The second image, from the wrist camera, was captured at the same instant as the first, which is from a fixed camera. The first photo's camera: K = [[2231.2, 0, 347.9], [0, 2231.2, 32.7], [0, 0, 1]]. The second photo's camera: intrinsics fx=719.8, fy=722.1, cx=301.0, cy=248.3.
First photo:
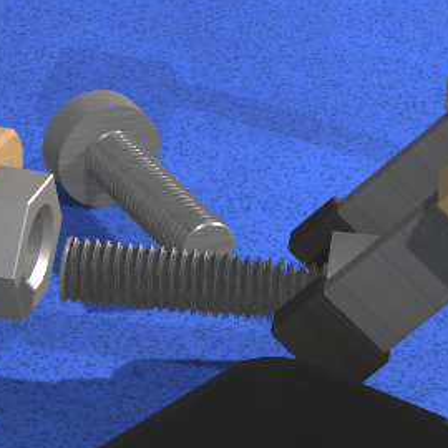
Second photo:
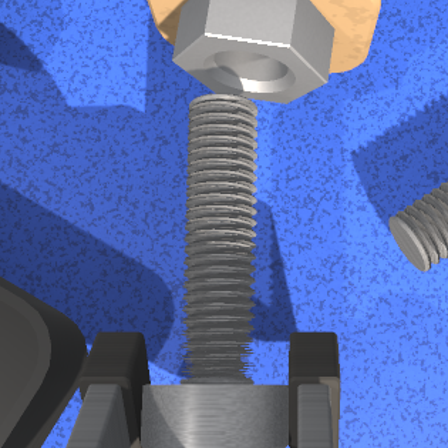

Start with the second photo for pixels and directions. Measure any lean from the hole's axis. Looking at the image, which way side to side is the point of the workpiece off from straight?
Left

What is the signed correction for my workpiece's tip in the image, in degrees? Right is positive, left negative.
8°

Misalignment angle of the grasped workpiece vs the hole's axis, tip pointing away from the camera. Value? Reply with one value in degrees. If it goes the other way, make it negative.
+1

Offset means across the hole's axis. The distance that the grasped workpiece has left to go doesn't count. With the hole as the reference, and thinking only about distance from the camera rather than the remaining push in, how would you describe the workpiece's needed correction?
Closer to the camera
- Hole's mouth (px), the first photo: [39, 247]
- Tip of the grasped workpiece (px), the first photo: [64, 268]
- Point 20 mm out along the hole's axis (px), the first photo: [120, 261]
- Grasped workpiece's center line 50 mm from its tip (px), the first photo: [276, 290]
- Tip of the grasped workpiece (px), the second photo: [223, 106]
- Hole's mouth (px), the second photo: [249, 72]
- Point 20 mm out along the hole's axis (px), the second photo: [236, 157]
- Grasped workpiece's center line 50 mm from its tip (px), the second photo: [218, 328]
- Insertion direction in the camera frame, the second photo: [0.13, -0.97, 0.19]
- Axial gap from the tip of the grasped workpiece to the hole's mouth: 8 mm
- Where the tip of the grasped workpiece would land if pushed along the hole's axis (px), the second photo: [228, 73]
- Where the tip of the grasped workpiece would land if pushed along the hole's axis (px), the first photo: [31, 263]

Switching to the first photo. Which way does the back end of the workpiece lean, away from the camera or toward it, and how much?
Away from the camera, 7 degrees.

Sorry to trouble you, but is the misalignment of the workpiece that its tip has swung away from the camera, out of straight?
No

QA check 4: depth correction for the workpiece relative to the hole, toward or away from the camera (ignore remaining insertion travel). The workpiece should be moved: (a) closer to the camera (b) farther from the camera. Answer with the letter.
b

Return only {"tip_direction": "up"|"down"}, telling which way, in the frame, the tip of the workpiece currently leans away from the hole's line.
{"tip_direction": "down"}

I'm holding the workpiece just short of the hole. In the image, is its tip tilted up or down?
Down
